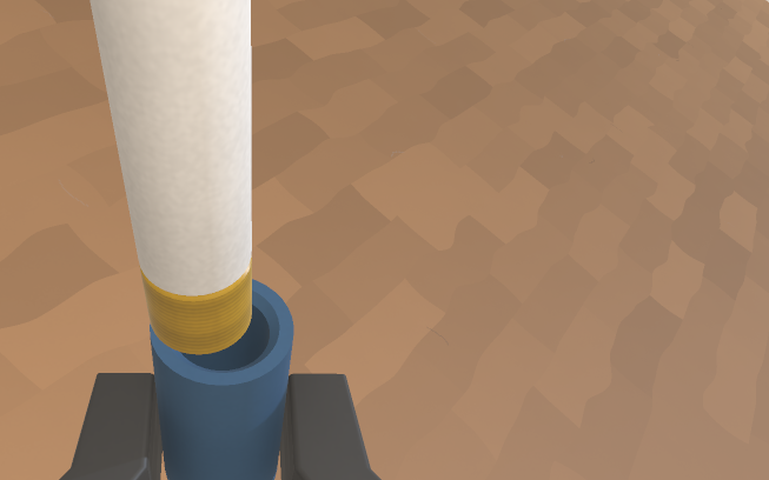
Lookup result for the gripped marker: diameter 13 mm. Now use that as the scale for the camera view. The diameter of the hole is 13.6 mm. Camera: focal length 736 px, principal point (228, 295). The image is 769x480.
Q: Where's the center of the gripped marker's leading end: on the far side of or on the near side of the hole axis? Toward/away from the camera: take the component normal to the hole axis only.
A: near side
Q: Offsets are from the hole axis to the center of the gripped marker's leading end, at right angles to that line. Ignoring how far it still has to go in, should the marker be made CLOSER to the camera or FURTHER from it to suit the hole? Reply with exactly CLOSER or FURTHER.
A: FURTHER
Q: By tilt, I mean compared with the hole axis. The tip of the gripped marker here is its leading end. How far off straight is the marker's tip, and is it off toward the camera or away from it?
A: 3.2°, away from the camera
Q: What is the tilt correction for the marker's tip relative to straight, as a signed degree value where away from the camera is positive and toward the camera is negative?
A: -3.2°
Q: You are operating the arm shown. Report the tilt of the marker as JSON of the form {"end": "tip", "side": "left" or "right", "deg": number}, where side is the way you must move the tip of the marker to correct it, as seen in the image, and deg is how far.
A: {"end": "tip", "side": "left", "deg": 2.2}
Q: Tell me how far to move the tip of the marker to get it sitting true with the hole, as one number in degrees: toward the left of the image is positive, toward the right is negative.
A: 2.2°
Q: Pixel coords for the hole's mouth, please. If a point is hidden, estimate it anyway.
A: (221, 325)
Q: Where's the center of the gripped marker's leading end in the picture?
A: (201, 316)
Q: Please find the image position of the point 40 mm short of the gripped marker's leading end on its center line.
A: (174, 34)
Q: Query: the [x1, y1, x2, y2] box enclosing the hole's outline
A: [173, 290, 270, 364]
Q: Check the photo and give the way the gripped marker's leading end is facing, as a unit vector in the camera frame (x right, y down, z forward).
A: [0.03, 0.62, 0.78]
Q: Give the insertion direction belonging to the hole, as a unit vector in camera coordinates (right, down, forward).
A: [-0.01, 0.66, 0.75]
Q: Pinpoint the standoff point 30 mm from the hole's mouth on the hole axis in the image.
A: (222, 152)
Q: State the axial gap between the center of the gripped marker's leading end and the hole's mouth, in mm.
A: 8 mm
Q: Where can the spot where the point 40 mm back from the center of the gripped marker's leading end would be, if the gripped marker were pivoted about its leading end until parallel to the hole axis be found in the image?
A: (193, 20)
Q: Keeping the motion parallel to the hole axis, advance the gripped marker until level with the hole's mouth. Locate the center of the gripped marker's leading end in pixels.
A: (202, 354)
